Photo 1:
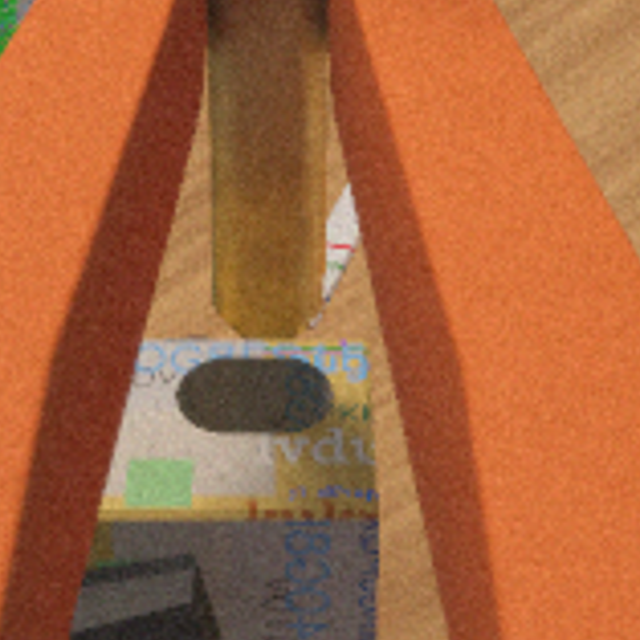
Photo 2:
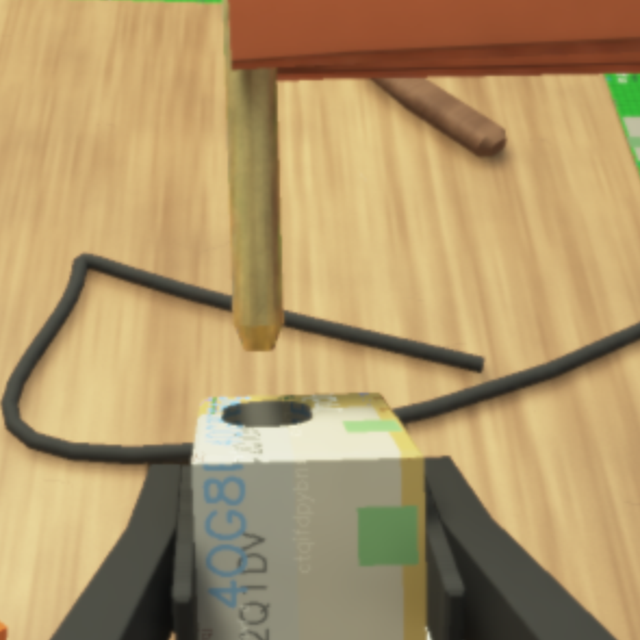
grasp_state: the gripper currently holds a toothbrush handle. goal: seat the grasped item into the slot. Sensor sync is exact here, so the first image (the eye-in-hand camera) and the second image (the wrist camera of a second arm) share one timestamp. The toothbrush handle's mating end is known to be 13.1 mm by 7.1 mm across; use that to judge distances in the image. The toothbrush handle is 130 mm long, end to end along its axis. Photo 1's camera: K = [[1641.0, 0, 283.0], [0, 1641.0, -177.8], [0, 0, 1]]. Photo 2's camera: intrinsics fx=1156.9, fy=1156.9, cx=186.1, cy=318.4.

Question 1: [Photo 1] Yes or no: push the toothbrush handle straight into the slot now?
Yes. It's lined up and straight, so slide it straight in.
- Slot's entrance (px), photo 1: (254, 394)
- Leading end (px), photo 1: (268, 328)
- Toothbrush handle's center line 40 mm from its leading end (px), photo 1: (267, 34)
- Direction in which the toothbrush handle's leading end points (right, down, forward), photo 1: [0.00, 0.91, 0.40]
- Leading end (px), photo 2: (258, 347)
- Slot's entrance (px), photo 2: (266, 413)
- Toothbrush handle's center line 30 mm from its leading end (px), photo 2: (252, 136)
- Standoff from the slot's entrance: 9.3 mm
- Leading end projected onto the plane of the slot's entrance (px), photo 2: (260, 411)
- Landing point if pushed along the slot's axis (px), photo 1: (268, 389)
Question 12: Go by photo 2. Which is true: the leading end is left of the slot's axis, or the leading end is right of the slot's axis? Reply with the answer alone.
Left
